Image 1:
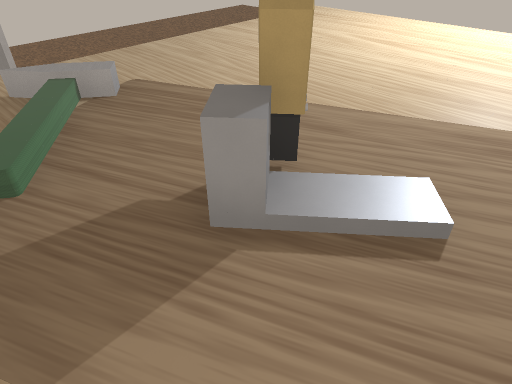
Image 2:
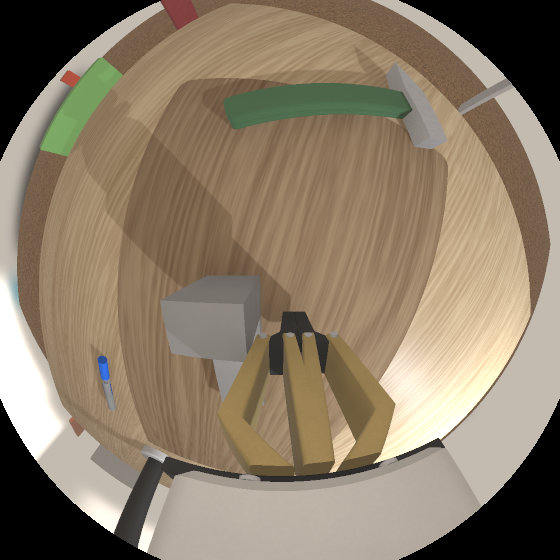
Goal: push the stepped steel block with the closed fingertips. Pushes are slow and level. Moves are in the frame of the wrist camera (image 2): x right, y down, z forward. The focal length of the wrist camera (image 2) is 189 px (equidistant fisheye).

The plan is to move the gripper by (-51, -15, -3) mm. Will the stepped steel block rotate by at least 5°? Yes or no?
Yes

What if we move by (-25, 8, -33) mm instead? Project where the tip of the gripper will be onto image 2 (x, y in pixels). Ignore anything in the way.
(257, 348)

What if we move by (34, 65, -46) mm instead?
(343, 422)

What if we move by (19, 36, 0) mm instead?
(314, 364)

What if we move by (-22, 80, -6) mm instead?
(268, 409)

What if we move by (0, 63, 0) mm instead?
(292, 390)
